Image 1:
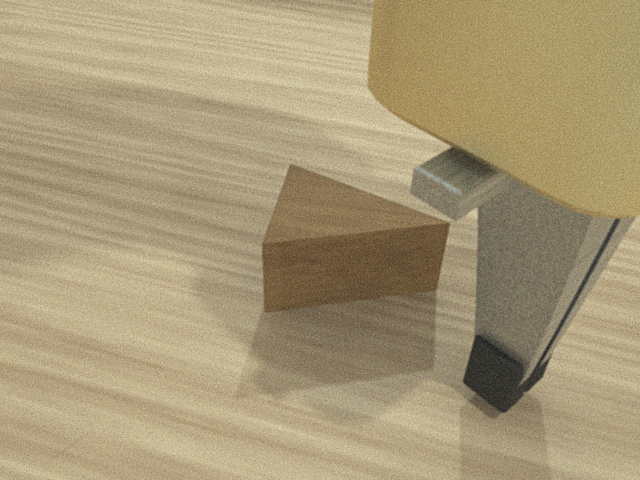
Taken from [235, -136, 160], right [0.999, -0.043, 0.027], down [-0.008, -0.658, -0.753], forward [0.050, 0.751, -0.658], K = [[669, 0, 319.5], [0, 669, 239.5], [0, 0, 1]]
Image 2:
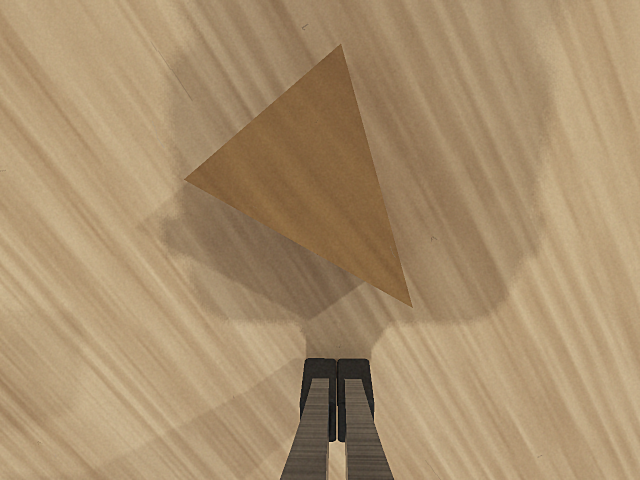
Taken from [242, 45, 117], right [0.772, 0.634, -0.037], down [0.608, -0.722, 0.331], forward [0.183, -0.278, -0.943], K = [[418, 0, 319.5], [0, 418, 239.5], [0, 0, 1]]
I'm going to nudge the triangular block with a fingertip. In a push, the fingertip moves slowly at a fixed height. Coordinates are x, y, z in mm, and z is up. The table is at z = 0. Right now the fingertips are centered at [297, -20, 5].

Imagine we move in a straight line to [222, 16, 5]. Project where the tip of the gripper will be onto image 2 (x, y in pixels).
[207, 134]

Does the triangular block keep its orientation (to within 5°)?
No
